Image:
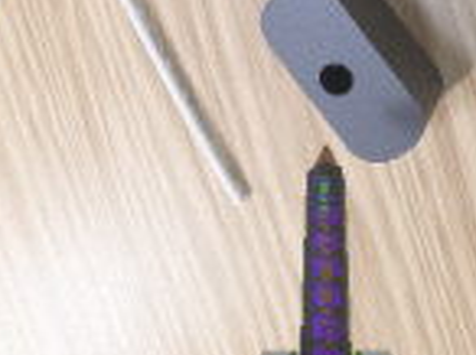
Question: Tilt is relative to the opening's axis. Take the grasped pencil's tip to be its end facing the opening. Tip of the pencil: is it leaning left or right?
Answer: Left.

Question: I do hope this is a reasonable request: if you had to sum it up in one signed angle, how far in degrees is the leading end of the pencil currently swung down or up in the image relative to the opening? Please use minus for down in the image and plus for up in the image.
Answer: +8.5°

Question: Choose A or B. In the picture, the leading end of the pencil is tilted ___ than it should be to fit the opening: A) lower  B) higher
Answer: B

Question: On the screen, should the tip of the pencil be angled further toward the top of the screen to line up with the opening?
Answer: No

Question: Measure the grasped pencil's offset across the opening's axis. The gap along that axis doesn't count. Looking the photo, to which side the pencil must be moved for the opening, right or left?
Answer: Left

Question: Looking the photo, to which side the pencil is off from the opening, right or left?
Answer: Right

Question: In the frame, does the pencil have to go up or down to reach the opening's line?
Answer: It has to go up in the frame.

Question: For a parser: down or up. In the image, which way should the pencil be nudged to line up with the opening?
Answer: up
